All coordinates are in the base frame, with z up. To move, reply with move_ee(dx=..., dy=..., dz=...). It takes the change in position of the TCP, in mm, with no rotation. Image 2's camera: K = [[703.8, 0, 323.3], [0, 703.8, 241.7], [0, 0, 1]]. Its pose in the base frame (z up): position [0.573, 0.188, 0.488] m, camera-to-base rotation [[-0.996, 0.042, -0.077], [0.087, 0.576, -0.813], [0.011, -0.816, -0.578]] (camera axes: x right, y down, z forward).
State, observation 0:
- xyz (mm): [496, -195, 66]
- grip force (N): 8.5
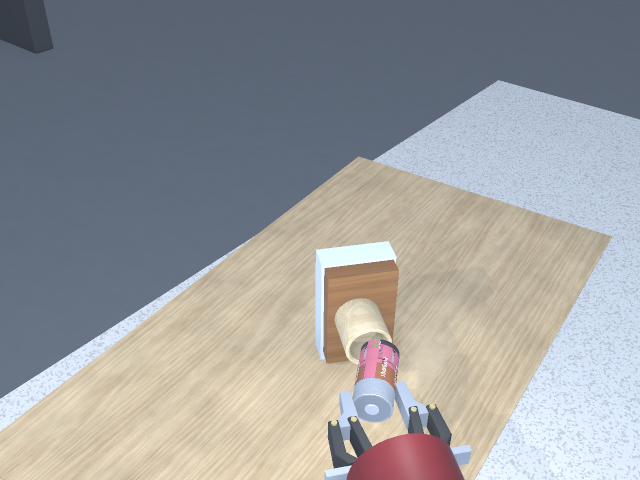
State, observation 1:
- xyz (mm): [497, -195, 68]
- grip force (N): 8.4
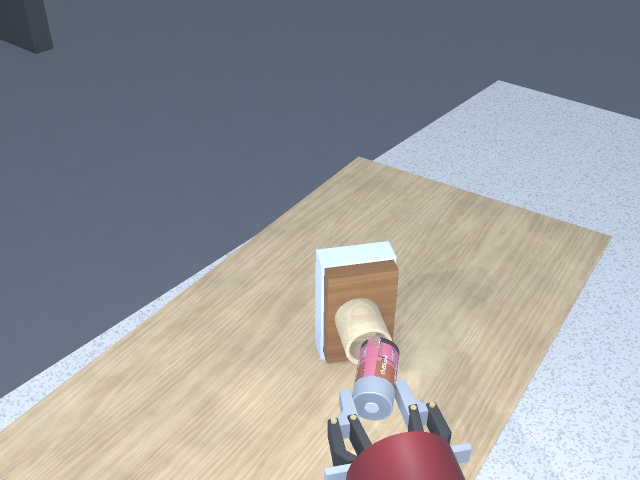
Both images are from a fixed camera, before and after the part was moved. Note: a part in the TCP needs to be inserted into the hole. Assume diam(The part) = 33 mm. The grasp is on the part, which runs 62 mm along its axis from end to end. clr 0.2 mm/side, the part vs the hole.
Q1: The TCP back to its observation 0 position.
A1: move_ee(dx=-1, dy=0, dz=-2)
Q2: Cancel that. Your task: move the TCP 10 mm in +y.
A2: move_ee(dx=0, dy=10, dz=0)
